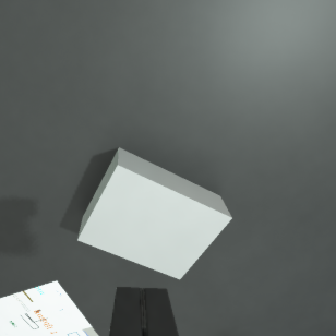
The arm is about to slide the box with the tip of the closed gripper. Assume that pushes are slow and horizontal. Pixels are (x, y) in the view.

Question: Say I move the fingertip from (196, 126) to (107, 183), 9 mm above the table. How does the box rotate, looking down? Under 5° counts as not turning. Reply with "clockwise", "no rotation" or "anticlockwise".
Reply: anticlockwise
